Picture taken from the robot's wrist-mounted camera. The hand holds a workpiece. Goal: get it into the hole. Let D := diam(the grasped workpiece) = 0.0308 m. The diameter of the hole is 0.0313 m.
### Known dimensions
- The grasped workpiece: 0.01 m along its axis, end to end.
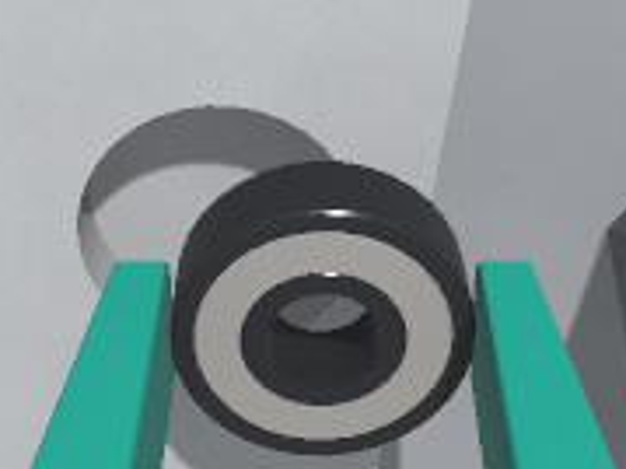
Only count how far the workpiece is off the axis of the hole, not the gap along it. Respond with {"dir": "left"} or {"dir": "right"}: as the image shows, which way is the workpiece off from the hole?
{"dir": "right"}
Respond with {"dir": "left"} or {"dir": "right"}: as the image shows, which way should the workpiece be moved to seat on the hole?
{"dir": "left"}
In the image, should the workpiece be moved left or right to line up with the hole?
Left
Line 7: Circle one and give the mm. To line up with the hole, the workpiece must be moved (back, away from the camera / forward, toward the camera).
Forward, toward the camera, 2.1 mm
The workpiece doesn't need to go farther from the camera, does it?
No, it doesn't.
